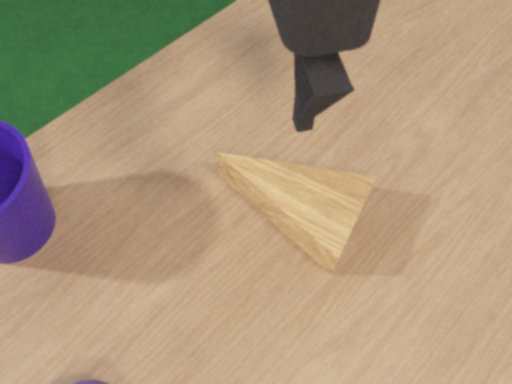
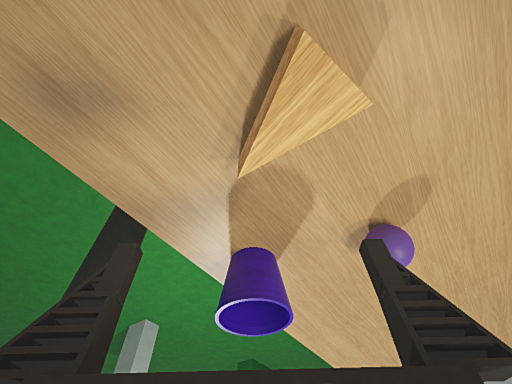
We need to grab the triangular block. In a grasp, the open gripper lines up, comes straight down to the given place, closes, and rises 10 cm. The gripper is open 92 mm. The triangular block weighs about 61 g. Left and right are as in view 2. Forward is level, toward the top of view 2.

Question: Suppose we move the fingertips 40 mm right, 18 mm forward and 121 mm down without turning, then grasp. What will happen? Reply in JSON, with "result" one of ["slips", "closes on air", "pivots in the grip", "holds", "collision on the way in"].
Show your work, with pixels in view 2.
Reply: Open fingertips: [242, 100] and [367, 99]
Their height above the table: 7 mm
Way in: clear.
The fingers overlap it by 22 mm from their tips.
Width at the pads: 64 mm
Once gripped, the pads press on it about 15° from head-on.
Weight: about 61 g
Center of mass: [297, 105], 13 mm horizontally from the middle of where it's gripped
The pads can hold that.
Answer: {"result": "holds"}
